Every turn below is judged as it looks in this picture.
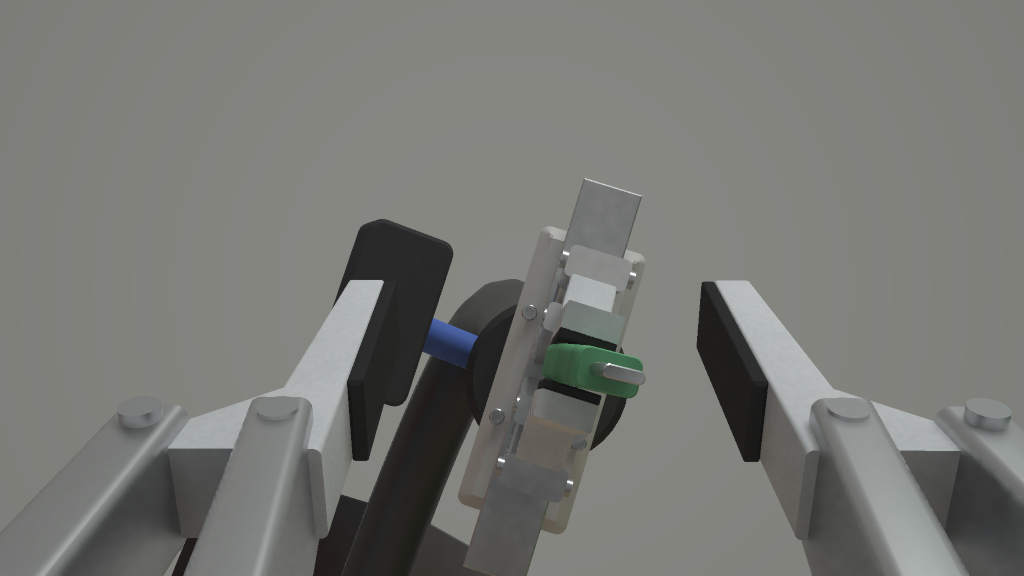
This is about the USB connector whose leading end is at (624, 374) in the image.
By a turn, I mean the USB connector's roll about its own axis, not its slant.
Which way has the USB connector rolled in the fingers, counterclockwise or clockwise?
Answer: counterclockwise
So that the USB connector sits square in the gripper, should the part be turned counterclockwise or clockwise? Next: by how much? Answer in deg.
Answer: clockwise, 4°
